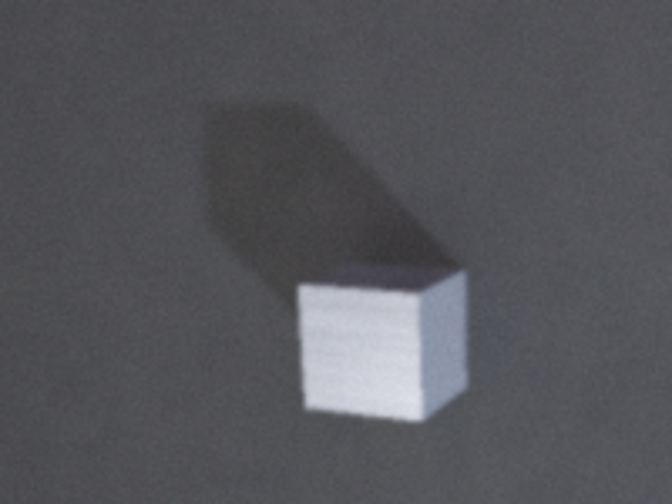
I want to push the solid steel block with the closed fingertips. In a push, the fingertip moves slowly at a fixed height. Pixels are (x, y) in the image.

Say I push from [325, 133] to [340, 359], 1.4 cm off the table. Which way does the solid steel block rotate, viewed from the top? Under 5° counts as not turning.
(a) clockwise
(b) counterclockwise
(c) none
b
